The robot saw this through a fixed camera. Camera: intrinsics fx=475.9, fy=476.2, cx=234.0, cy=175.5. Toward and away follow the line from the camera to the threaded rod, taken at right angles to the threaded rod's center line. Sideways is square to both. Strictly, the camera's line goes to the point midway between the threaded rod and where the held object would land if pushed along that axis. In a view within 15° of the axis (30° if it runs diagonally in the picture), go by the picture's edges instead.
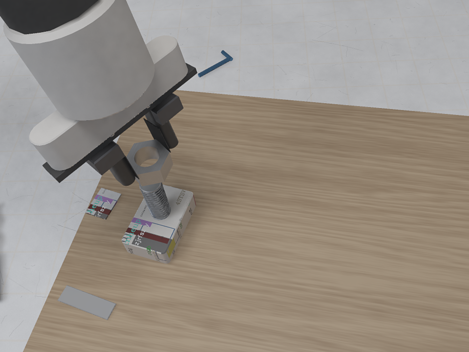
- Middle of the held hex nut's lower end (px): [151, 168]
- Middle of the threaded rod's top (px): [150, 182]
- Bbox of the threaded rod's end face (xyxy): [139, 174, 160, 191]
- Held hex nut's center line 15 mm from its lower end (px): [147, 157]
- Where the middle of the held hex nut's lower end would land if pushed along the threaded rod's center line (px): [156, 183]
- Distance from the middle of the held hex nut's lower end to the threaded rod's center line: 5.8 mm
